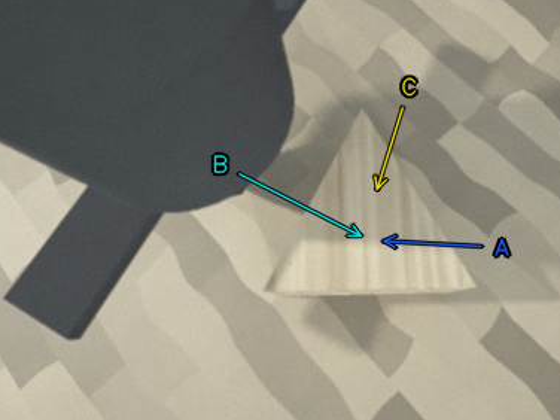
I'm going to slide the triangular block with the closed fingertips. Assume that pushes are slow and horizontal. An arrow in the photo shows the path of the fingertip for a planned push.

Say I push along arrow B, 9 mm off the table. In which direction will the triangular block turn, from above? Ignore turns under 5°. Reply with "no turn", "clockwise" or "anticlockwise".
no turn
